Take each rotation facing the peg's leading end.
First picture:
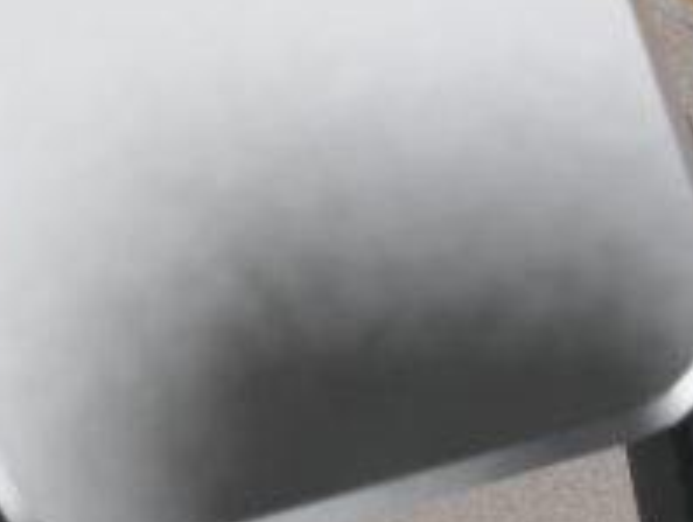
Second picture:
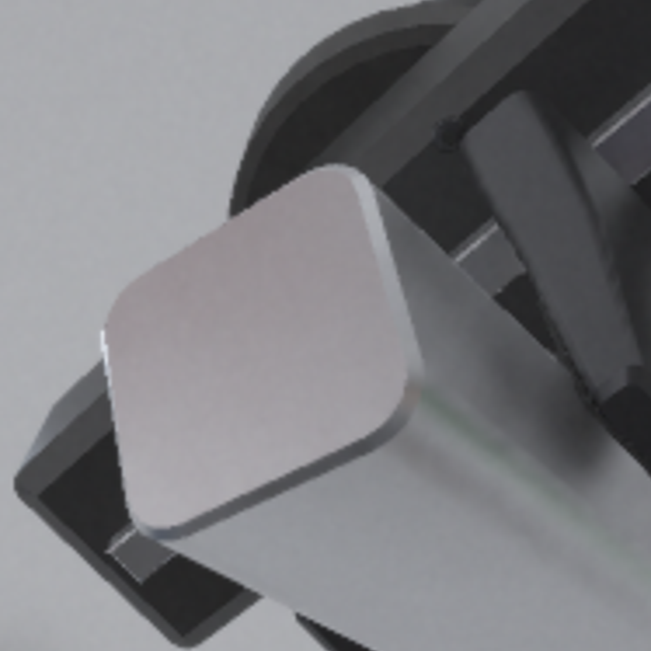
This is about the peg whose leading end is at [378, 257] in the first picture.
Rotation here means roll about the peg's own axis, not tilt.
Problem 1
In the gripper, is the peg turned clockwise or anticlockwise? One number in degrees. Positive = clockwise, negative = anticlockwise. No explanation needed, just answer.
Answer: +14.0
